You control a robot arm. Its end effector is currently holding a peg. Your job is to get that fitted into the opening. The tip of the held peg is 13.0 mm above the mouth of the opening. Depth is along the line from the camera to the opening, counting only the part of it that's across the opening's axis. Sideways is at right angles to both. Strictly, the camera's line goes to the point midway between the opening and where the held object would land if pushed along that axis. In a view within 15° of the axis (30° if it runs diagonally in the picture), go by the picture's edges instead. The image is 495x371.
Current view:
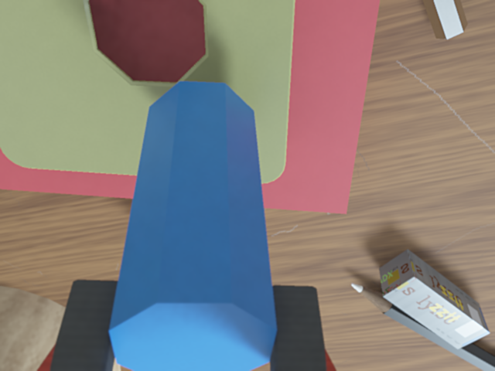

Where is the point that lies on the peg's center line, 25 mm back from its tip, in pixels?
[199, 190]

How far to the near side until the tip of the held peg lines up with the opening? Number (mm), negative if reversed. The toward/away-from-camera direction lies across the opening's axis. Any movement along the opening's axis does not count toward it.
9

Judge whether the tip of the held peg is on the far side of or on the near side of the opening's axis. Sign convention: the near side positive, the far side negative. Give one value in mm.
-9

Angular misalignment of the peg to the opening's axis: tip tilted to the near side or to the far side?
Near side

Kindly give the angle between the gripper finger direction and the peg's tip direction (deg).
3

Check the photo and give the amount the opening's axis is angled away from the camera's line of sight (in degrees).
25

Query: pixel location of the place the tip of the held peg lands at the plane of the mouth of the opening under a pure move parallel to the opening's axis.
[210, 105]

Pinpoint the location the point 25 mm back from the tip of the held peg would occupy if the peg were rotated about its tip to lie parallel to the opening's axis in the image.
[180, 178]

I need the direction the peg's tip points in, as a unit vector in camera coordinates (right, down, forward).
[-0.05, -0.69, 0.72]

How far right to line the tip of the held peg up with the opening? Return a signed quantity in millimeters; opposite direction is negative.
-25

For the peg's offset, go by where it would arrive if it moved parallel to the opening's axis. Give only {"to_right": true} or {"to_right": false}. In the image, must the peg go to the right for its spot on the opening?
{"to_right": false}
